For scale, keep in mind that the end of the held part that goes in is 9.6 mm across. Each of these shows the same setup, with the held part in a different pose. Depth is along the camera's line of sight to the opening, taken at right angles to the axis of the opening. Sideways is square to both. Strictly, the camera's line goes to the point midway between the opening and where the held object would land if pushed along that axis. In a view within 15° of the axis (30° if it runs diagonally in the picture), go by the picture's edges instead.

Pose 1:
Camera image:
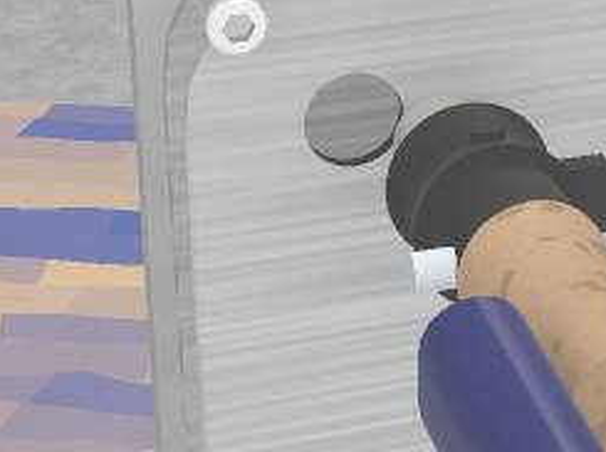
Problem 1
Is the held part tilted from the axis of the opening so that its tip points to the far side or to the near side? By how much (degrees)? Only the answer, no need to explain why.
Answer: far side, 3.9°
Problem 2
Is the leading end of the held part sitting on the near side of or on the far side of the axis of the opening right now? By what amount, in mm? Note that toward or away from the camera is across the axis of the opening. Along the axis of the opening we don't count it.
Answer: far side, 6.7 mm
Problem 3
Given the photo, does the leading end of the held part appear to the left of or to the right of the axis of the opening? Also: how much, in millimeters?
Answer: right, 6.2 mm
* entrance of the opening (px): (354, 119)

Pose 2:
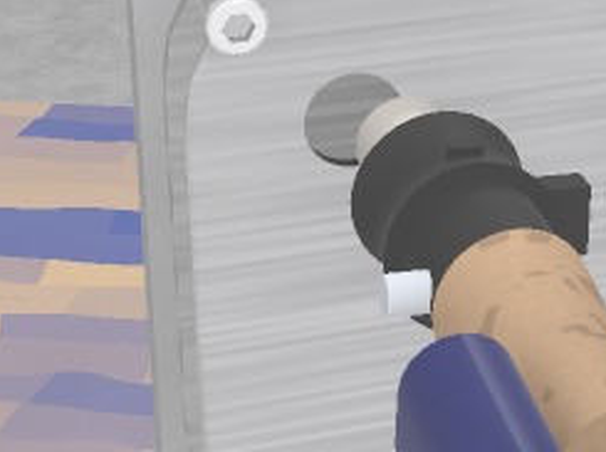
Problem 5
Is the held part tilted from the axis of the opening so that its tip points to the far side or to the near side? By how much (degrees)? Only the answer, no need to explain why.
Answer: far side, 0.1°
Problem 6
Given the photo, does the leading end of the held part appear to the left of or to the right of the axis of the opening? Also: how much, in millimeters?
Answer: right, 3.0 mm
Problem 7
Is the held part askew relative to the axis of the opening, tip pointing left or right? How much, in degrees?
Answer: left, 0.9°
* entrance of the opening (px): (354, 119)

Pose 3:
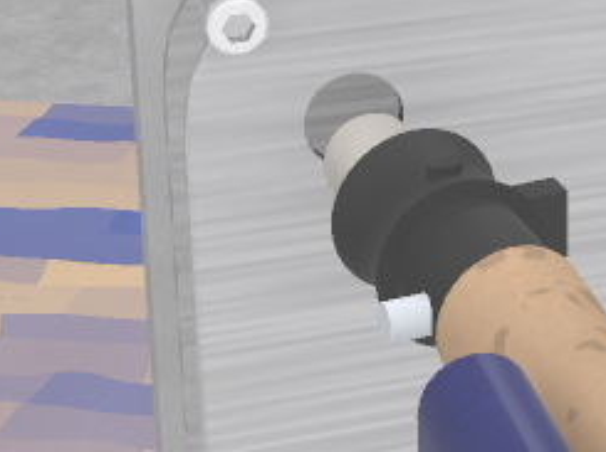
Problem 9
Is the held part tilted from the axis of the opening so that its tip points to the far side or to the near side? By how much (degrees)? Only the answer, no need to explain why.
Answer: near side, 3.4°
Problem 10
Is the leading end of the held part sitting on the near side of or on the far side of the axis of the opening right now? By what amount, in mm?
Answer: far side, 1.4 mm
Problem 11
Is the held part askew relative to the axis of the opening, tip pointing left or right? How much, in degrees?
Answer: left, 5.6°
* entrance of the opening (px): (354, 119)

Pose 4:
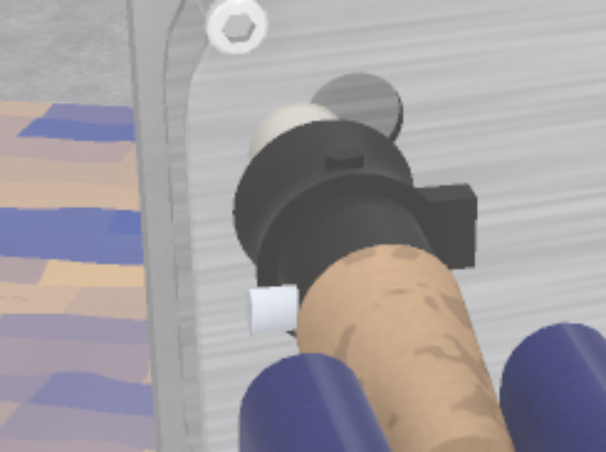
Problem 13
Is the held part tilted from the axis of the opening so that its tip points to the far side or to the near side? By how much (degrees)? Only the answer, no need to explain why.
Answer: far side, 0.4°
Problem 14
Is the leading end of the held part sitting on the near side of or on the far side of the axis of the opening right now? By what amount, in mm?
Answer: near side, 5.6 mm
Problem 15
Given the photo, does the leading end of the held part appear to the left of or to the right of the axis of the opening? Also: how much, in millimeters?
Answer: left, 6.1 mm
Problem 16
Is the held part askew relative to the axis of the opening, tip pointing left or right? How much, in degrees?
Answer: right, 0.8°
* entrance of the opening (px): (354, 119)

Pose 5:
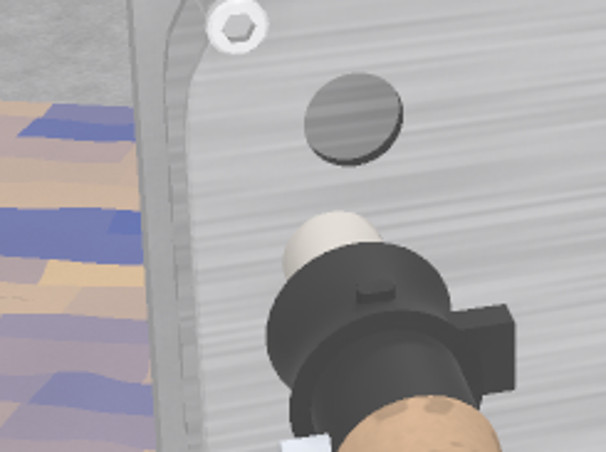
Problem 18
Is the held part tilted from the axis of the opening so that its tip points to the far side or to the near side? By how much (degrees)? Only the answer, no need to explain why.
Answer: near side, 1.5°
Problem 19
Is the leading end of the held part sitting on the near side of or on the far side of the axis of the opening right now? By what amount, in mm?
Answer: far side, 1.4 mm
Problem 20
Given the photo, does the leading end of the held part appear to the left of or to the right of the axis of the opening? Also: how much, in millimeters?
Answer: left, 7.9 mm
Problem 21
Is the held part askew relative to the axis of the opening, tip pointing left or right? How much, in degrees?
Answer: right, 2.7°
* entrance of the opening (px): (354, 119)

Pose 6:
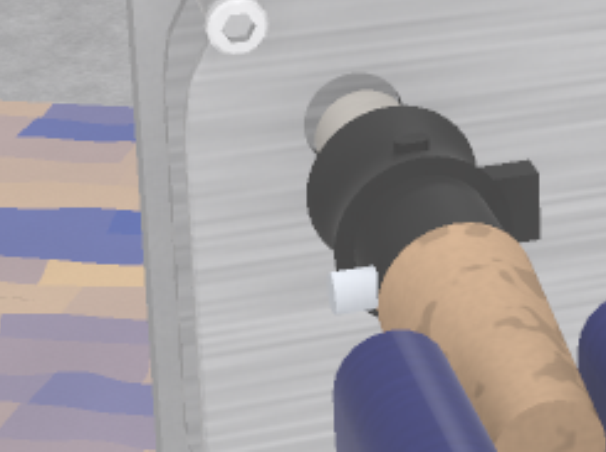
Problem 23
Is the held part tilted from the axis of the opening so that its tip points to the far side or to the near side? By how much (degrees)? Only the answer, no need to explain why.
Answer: 0.0°
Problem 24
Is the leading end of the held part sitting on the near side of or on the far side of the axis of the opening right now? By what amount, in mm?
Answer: 0.0 mm
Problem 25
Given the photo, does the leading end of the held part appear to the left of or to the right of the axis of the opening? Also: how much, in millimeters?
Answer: 0.0 mm
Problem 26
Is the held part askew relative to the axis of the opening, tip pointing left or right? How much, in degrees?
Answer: 0.0°
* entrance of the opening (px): (354, 119)

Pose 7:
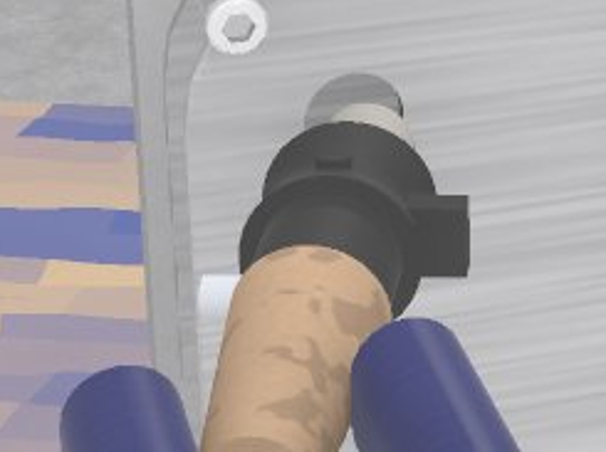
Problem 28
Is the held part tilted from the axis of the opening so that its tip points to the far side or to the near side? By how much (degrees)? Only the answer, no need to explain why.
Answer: far side, 9.5°
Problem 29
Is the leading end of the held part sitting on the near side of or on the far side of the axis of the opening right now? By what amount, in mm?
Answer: far side, 1.6 mm
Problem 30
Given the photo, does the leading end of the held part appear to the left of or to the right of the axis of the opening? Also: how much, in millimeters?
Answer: 0.0 mm
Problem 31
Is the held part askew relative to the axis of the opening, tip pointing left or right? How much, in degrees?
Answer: right, 18.3°
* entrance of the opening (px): (354, 119)

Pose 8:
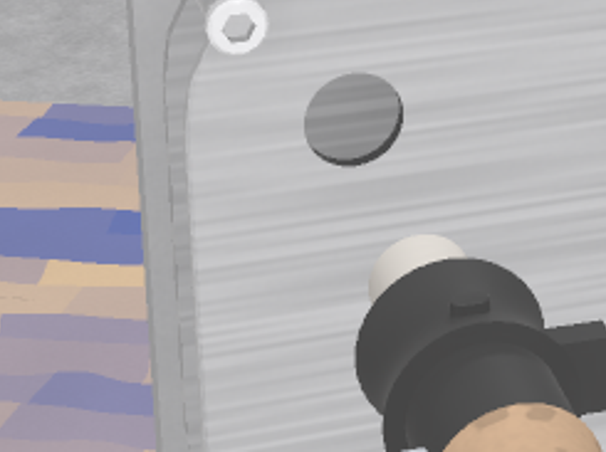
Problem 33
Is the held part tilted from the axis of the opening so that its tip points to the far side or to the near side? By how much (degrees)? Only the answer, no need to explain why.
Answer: far side, 1.9°
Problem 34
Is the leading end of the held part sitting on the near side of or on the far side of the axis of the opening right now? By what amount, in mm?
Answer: far side, 2.8 mm
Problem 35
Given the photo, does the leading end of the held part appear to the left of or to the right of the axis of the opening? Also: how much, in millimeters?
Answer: left, 2.2 mm
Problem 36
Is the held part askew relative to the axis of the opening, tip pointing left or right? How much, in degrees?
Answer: right, 1.7°
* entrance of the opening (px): (354, 119)
